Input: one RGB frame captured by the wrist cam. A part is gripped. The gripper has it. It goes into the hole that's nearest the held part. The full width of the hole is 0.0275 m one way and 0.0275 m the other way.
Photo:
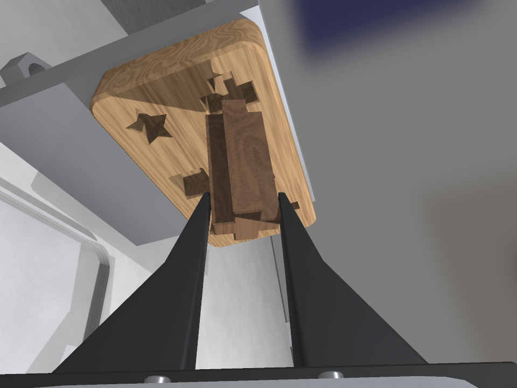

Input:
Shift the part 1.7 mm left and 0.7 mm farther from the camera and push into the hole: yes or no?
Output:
No. Tilt the part's tail end 4 degrees left and 10 degrees closer to the camera, pivoting on its leading end. Turn it 20 degrees counterclockwise, as seen from its tail end. Then make that move, and slide it straight in.

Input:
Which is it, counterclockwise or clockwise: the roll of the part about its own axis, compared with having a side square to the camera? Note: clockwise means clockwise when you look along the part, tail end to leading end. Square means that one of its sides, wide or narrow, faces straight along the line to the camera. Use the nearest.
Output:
Clockwise
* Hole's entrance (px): [229, 100]
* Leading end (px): [233, 120]
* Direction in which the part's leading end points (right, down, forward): [-0.13, -0.86, 0.48]
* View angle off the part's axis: 46 degrees

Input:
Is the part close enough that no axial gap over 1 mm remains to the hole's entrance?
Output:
No
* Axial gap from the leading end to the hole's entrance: 17.9 mm
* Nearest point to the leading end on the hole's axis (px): [230, 121]
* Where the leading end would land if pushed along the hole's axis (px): [232, 99]
